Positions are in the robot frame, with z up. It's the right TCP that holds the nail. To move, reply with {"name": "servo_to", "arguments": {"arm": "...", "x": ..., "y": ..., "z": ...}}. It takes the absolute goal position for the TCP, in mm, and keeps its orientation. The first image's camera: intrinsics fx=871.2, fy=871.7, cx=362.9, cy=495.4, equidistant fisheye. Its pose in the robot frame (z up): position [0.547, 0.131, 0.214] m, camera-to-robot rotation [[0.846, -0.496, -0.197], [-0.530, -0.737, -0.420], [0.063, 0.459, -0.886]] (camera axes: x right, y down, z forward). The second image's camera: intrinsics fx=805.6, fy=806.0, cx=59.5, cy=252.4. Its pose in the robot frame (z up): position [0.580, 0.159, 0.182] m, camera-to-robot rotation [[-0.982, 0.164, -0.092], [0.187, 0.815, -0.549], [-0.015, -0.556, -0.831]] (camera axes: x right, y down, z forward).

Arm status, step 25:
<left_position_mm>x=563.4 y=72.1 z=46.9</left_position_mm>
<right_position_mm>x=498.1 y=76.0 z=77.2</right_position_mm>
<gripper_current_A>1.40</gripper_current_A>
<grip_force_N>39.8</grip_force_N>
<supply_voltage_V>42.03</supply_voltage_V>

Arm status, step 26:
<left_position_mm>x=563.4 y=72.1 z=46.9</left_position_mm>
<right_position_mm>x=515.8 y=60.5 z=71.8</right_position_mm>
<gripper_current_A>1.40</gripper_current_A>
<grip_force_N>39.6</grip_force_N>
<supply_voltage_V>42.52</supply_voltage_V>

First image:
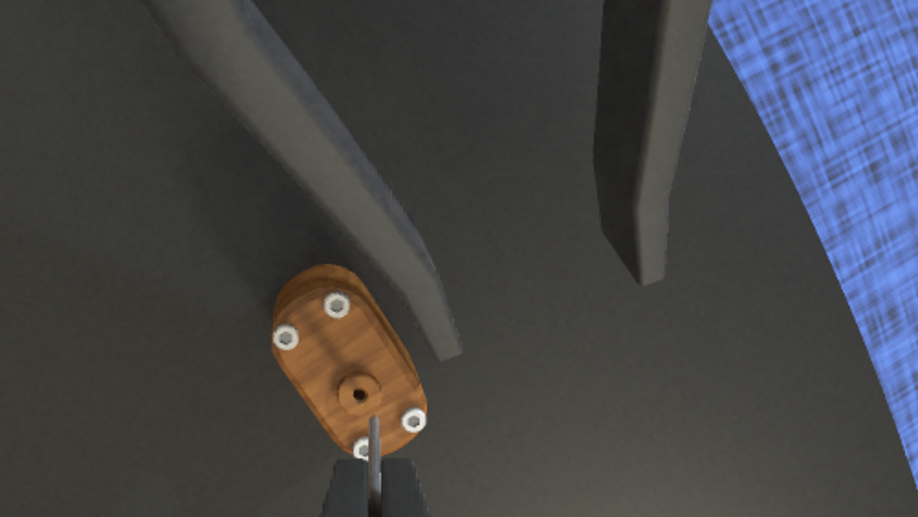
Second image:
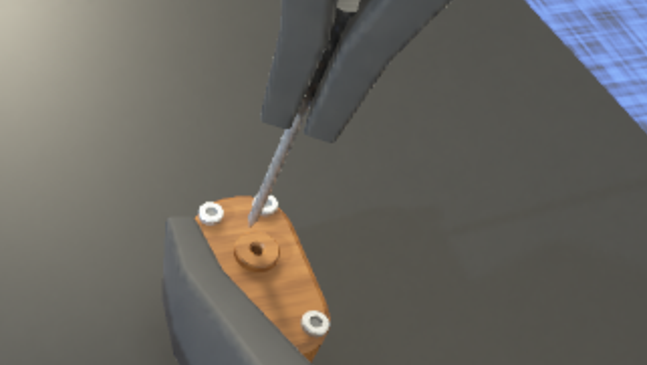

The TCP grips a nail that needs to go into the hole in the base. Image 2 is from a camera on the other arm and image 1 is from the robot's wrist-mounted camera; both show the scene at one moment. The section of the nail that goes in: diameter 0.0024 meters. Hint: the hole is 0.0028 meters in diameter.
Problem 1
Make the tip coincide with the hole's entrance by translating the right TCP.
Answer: {"name": "servo_to", "arguments": {"arm": "right", "x": 515.3, "y": 65.7, "z": 70.4}}

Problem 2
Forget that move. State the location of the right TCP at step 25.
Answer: x=498.1 y=76.0 z=77.2

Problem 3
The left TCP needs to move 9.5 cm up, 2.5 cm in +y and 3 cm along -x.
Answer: {"name": "servo_to", "arguments": {"arm": "left", "x": 533.4, "y": 97.1, "z": 141.9}}
